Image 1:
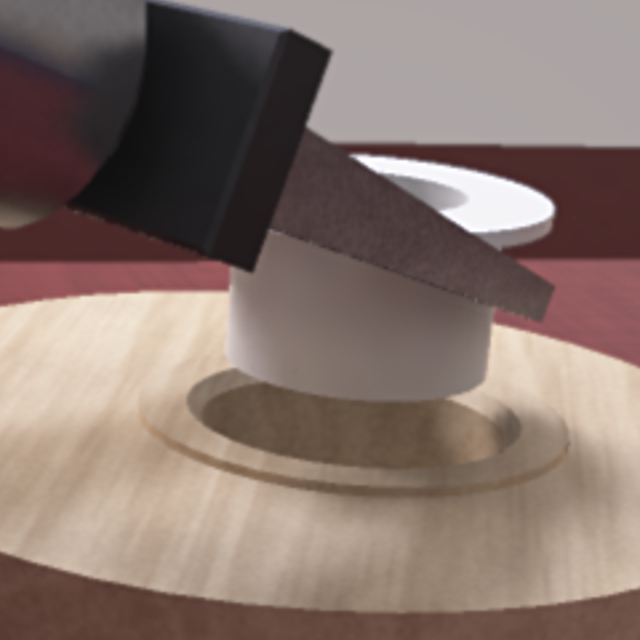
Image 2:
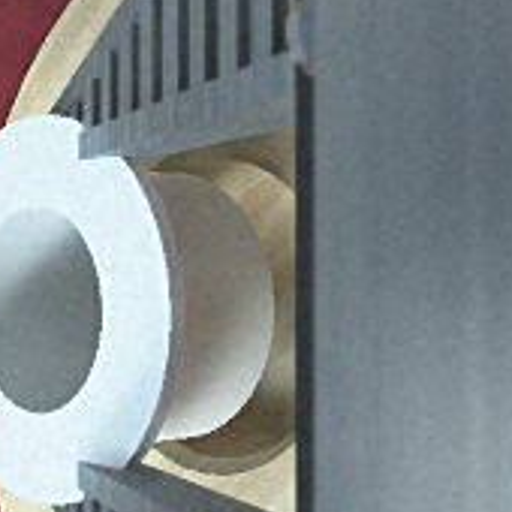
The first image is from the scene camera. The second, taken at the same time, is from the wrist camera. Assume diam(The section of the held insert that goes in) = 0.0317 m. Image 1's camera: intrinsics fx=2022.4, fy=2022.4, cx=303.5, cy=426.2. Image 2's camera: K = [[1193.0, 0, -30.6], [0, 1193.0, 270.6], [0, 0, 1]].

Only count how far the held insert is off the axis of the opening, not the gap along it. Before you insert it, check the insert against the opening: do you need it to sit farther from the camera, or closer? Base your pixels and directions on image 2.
Farther
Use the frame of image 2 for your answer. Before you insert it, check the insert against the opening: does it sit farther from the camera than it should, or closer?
Closer
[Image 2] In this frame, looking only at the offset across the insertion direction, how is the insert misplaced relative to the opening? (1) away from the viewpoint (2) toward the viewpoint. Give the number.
2
